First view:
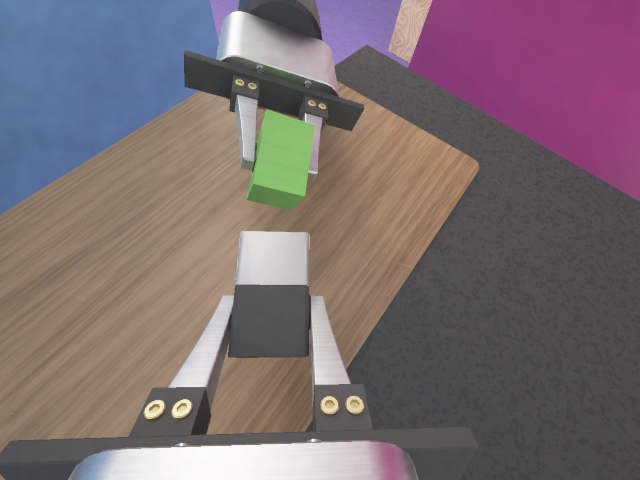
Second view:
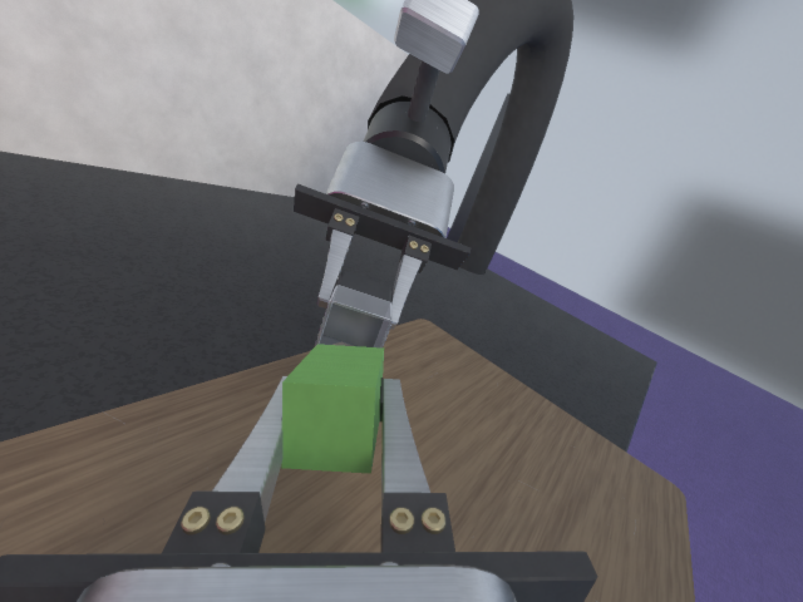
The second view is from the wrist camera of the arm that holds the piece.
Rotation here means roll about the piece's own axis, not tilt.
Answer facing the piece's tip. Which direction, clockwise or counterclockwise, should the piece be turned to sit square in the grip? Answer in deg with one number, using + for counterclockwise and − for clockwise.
0
